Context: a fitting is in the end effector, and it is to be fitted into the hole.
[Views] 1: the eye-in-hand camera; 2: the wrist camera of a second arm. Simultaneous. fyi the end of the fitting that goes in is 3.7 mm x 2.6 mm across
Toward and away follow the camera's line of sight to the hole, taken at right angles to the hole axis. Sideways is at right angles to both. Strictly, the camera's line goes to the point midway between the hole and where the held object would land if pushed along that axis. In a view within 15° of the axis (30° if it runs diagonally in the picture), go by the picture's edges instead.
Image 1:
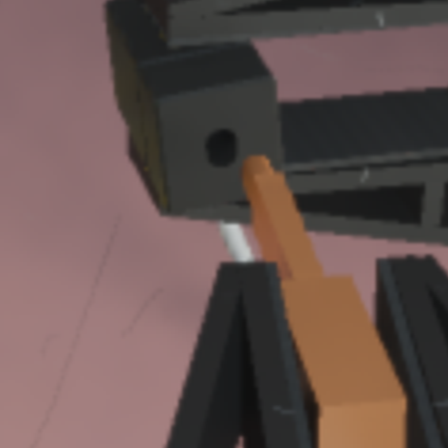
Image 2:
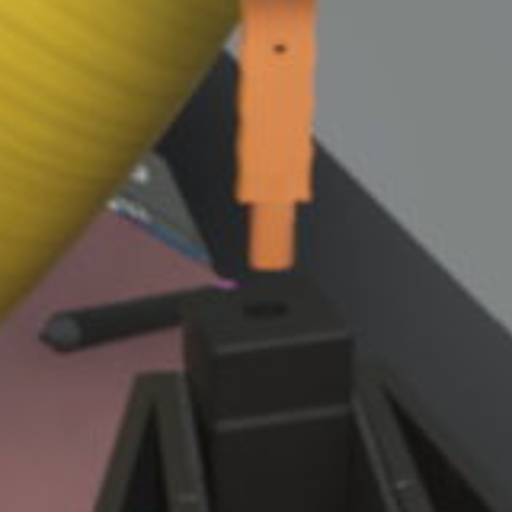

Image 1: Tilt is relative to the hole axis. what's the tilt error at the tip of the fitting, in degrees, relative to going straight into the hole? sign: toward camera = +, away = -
-5°

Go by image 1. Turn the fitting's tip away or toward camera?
toward

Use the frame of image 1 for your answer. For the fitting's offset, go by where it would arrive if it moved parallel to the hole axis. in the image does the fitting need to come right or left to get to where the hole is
left

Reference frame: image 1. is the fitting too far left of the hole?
no

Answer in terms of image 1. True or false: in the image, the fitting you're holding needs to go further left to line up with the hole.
True

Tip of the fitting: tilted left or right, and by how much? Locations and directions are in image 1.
Right by 4°

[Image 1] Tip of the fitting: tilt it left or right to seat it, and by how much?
Left by 4°
